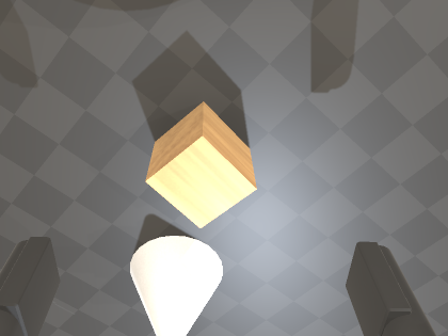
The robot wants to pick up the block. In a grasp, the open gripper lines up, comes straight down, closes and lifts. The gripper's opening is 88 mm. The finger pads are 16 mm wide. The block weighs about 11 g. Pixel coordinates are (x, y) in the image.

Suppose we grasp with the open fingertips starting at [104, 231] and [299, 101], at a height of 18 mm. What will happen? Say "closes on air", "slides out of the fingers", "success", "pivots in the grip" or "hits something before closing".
success
